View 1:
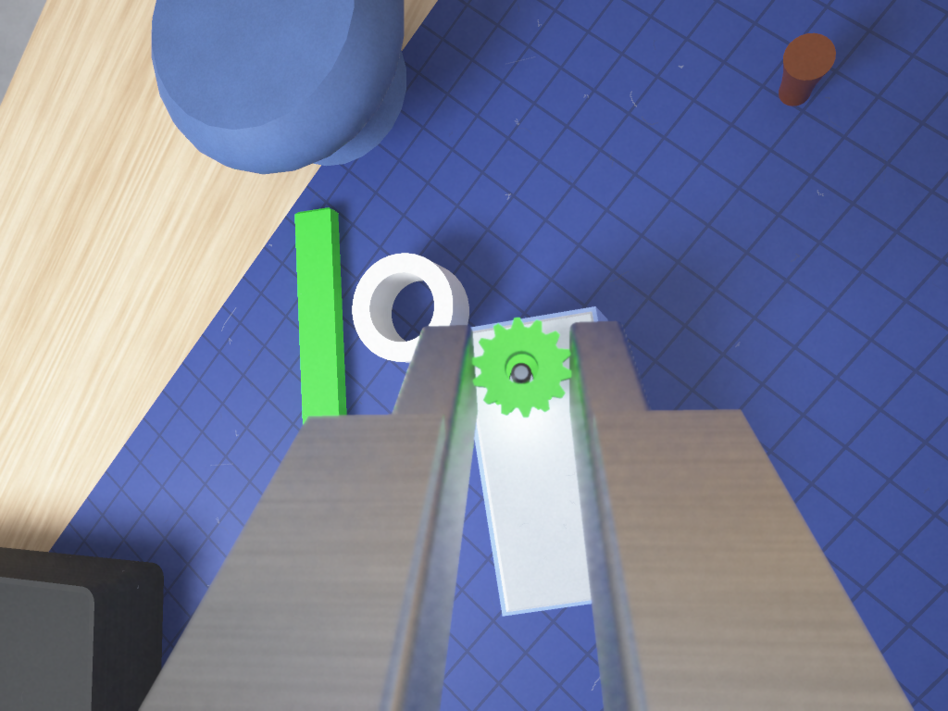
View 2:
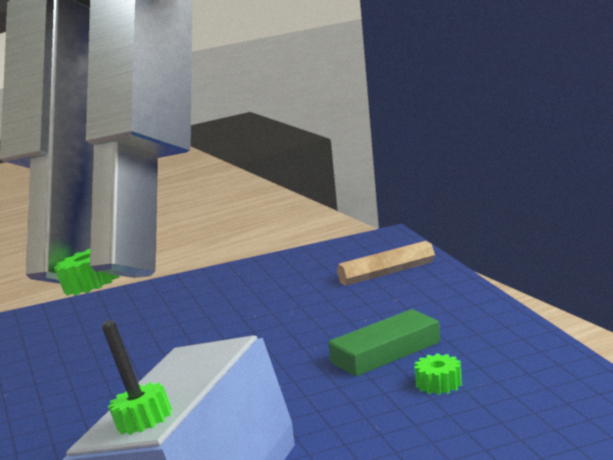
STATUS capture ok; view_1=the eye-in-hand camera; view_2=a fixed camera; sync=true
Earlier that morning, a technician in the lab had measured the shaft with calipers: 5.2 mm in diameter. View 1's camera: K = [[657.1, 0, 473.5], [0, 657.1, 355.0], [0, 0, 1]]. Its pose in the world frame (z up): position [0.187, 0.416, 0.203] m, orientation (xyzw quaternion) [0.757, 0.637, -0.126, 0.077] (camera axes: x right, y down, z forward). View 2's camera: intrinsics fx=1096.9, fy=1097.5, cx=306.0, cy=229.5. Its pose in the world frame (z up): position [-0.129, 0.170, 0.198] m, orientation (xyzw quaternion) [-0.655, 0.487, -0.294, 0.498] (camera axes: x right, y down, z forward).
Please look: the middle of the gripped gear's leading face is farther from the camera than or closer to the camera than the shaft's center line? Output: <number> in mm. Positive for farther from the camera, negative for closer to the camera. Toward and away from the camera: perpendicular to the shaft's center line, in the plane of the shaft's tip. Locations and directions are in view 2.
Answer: 0.4
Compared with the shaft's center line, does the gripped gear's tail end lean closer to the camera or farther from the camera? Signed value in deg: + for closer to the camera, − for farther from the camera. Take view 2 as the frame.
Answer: 0.7
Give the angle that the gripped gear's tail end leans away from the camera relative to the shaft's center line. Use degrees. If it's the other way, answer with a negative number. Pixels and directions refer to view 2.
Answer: -0.7
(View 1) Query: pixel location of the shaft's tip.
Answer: (521, 372)
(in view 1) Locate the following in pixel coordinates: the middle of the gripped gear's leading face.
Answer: (522, 370)
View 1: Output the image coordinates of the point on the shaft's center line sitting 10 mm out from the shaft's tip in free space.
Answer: (521, 370)
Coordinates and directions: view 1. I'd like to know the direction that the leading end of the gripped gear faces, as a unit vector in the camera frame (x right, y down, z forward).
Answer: [0.09, 0.08, 0.99]
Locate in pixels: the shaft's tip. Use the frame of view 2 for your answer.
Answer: (107, 322)
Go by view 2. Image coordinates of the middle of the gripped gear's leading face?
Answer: (92, 283)
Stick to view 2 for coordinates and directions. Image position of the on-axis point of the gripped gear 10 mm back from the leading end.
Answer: (83, 257)
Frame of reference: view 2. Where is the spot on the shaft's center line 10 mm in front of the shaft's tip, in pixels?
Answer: (97, 297)
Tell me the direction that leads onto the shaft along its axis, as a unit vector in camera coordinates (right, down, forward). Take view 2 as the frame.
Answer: [0.30, 0.92, 0.24]
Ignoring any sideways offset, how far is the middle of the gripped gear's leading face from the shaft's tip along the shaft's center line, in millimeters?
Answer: 15.2 mm
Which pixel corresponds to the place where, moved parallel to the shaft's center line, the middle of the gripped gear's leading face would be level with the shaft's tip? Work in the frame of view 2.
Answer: (107, 321)
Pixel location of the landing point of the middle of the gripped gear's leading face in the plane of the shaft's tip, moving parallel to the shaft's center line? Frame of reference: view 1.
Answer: (522, 373)
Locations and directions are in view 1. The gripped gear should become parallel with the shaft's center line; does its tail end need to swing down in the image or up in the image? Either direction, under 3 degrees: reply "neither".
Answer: neither
